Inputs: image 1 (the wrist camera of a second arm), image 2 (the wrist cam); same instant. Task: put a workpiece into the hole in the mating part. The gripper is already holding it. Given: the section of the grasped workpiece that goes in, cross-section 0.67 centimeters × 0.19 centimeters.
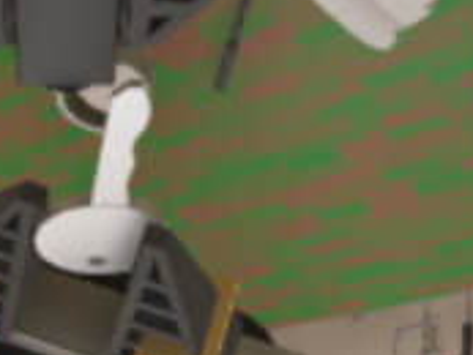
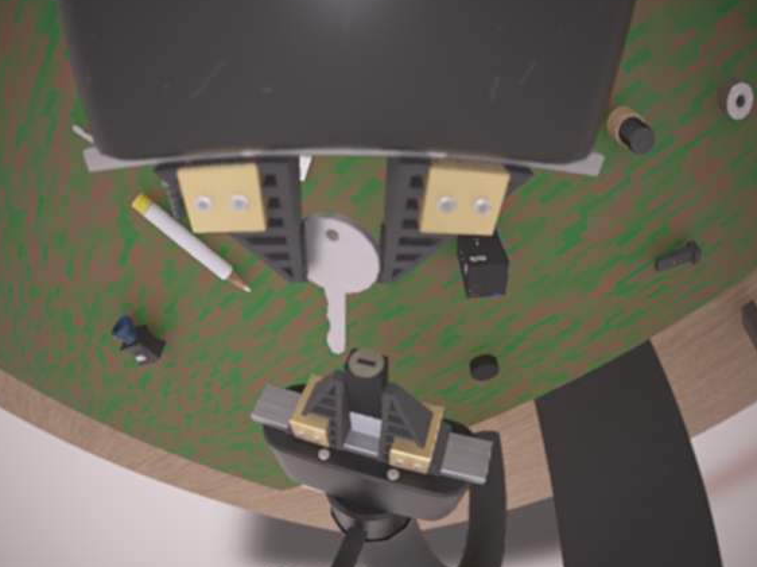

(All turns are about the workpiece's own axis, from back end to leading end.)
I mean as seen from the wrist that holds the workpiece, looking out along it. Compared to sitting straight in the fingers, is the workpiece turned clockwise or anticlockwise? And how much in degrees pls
19.8° clockwise
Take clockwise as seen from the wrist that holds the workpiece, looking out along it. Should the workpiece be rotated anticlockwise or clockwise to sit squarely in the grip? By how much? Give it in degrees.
19.8° anticlockwise
